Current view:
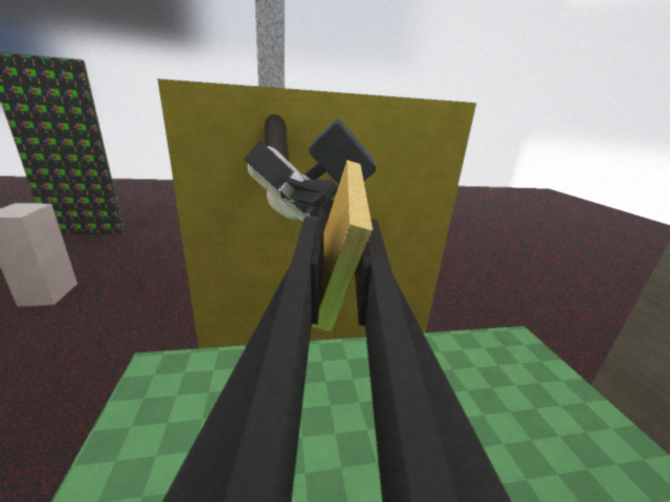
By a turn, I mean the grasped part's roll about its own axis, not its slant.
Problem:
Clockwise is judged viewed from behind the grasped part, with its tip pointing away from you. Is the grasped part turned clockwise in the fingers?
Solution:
yes
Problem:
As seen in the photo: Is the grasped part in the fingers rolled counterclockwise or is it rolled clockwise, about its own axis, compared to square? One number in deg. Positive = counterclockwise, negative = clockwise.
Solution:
-15
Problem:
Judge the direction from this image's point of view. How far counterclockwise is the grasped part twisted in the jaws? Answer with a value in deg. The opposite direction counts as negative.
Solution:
-15
